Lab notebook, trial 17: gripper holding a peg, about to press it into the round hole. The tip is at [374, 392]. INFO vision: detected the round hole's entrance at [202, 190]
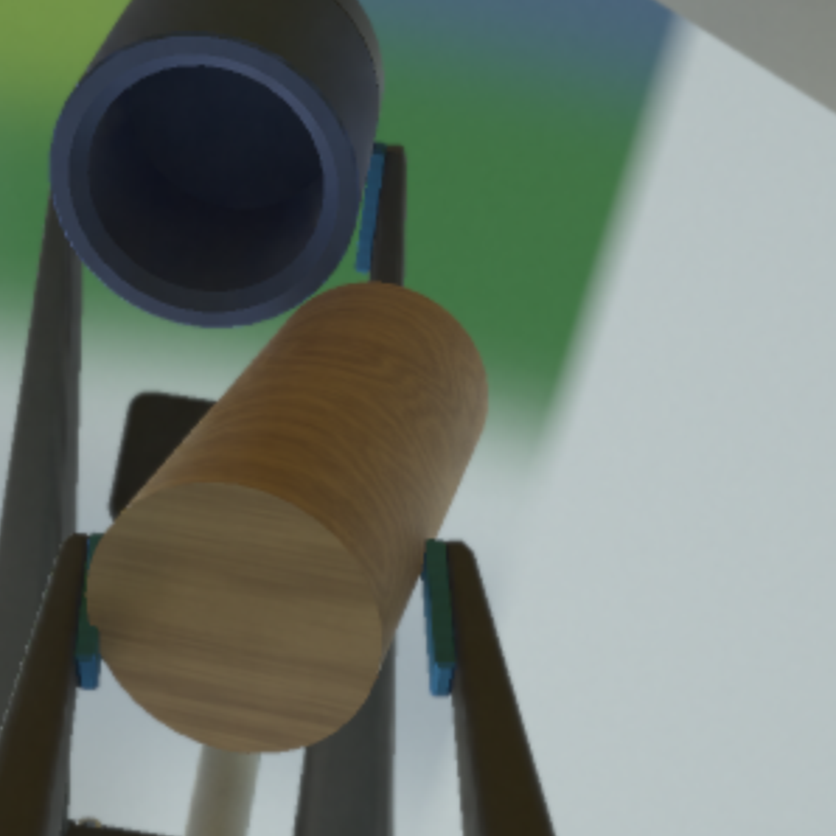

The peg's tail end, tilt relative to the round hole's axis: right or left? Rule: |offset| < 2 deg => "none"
Left

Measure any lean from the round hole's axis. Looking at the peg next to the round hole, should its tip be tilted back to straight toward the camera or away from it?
Its tip should be tilted back toward the camera.

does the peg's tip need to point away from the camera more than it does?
no

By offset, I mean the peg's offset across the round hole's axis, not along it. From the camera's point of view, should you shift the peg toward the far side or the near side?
The near side

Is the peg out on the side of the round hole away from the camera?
Yes

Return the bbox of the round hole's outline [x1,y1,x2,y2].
[84, 71, 321, 298]

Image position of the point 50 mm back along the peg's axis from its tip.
[250, 591]

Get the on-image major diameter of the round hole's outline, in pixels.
243 px

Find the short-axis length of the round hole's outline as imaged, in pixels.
220 px

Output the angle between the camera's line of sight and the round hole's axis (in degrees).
27 deg

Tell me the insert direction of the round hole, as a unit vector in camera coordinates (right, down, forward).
[0.15, -0.62, 0.77]

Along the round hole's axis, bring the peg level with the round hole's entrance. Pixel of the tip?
[377, 373]

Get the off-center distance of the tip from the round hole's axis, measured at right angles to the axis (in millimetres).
30.1 mm
